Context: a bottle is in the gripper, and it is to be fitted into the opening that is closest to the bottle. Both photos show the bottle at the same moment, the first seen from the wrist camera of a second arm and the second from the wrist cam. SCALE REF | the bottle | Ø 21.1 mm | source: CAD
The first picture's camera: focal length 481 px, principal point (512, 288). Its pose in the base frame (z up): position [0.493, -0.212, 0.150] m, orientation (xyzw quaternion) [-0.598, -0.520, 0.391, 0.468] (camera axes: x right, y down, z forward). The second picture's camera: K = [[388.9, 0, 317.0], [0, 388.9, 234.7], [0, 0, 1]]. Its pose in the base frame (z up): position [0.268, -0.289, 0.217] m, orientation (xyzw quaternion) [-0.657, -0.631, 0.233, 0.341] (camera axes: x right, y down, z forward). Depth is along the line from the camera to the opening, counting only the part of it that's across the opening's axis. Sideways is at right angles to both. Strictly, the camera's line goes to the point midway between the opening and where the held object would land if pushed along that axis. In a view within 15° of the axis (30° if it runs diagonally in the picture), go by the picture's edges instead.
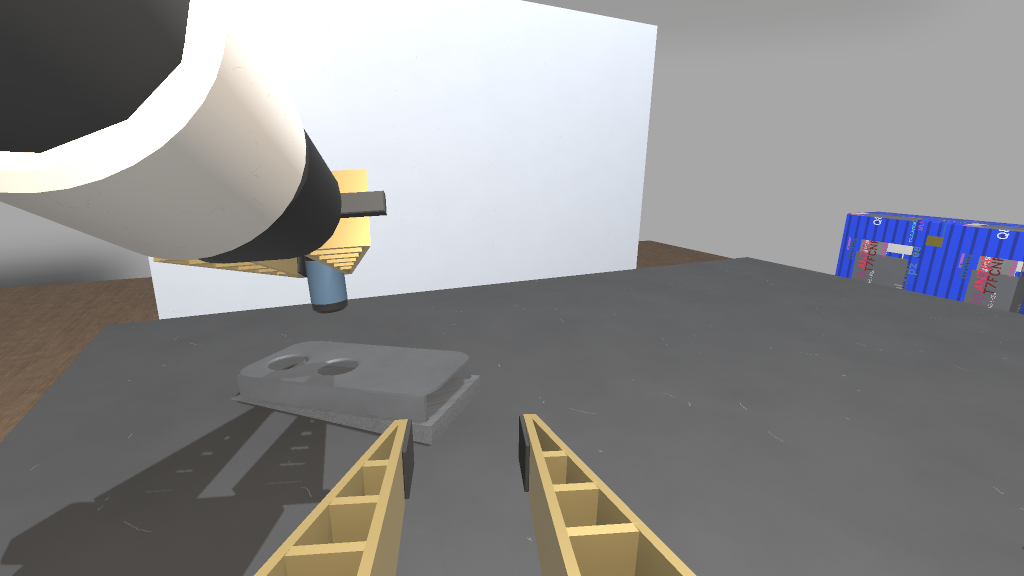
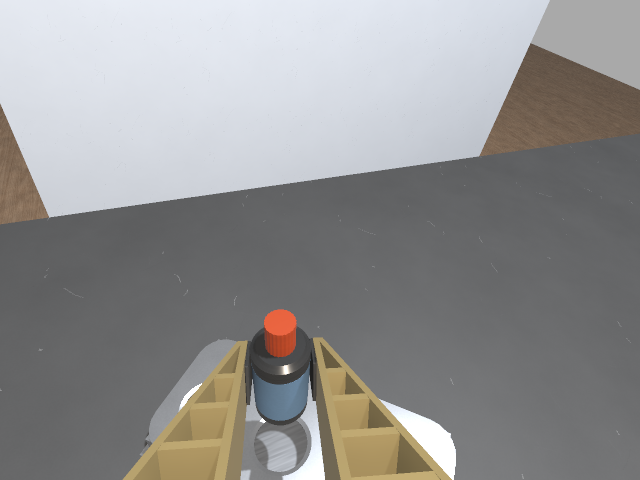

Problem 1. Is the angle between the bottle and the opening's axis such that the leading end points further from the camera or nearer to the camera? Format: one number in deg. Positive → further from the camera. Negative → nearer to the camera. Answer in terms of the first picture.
0
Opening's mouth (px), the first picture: (338, 366)
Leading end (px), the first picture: (330, 309)
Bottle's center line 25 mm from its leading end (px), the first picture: (325, 269)
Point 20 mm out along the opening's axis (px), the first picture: (333, 336)
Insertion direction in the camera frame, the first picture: [0.05, 0.97, 0.23]
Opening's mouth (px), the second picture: (280, 441)
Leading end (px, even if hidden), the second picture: (281, 401)
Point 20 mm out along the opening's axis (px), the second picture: (280, 422)
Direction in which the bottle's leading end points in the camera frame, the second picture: [-0.05, 0.77, 0.64]
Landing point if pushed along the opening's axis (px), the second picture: (282, 440)
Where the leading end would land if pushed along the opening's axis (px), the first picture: (339, 366)
